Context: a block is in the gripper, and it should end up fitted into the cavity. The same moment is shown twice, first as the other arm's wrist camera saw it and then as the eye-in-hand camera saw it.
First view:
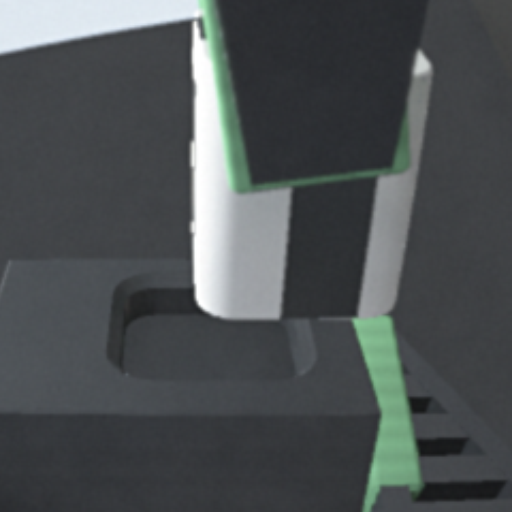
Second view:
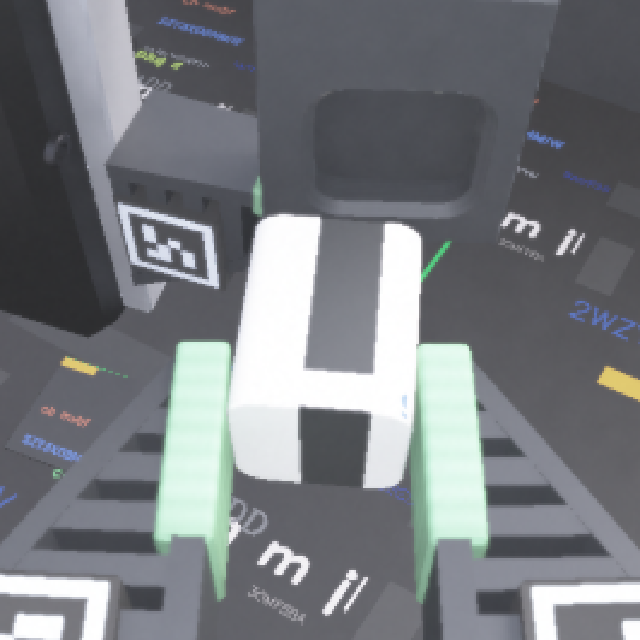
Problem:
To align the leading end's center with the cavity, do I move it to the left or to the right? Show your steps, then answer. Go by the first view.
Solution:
Leading end at (289, 263), cavity at (209, 321)
Gap along the axis ≈ 10.9 mm
Pushed straight in, it lands at (281, 355)
Its miss has a component of 73.2 px to the right
Scale that way ≈ 9.35 px/mm
Offset = 73.2 / 9.35 = 7.8 mm
=> left
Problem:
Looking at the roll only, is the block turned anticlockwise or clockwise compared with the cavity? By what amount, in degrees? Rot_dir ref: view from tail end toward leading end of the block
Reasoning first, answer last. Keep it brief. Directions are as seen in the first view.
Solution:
Across its leading end, its midline runs from (194, 263) to (380, 264)
Matched to the cavity, that would run from (194, 263) to (381, 264)
So it's rolled about 1° anticlockwise
=> 1 deg anticlockwise
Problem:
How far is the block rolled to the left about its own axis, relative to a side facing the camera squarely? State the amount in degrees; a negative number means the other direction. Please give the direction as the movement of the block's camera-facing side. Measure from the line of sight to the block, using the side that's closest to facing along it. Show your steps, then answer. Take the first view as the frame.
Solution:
Across its leading end, its midline runs from (194, 263) to (380, 264)
Square to the camera, that would run from (195, 254) to (382, 273)
So it's rolled about 10° to the right
=> -10
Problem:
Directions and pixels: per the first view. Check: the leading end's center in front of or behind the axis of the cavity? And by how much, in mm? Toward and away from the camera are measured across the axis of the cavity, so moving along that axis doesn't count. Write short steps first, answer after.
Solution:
The first view: leading end at (289, 263), cavity at (209, 321)
The second view: leading end at (337, 268), cavity at (396, 158)
Let g be the gap along the axis, d the offset away from the first view's camera, and s the offset to the right in the first view
s ≈ 7.8 mm
In the first view it looks 5.9 mm out along the axis: 0.85 g + 0.53 d - 0.03 s = 5.9
In the second view it looks -7.4 mm across the axis (right is positive): 0.98 d - 0.21 s = -7.4
Solving: g = 10.9 mm, d = -5.9 mm
=> 5.9 mm in front
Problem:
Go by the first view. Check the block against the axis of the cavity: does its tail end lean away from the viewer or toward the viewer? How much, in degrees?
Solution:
5 deg toward
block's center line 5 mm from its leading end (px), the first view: (293, 219)
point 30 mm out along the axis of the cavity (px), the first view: (217, 52)
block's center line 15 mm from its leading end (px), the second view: (325, 380)
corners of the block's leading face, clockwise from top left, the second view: (254, 211), (424, 224), (410, 318), (261, 306)
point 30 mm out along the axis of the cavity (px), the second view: (405, 384)
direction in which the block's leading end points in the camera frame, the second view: [0.09, -0.86, 0.50]
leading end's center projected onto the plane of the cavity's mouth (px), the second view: (337, 195)
